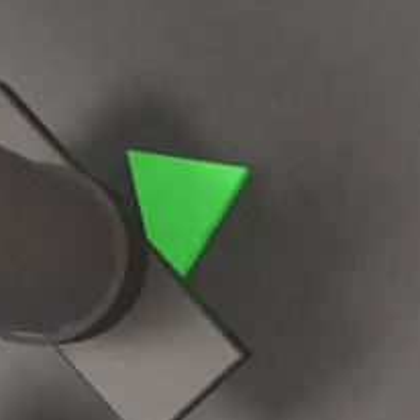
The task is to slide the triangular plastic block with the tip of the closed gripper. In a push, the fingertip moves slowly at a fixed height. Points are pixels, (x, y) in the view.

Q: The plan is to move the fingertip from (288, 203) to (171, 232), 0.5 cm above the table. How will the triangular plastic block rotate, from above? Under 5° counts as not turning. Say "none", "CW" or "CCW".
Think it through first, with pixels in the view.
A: In the view, it goes mostly left.
The center of mass is at (181, 208).
The push's line passes below the center of mass.
Pushing left, below the center of mass, turns it clockwise.
Answer: CW
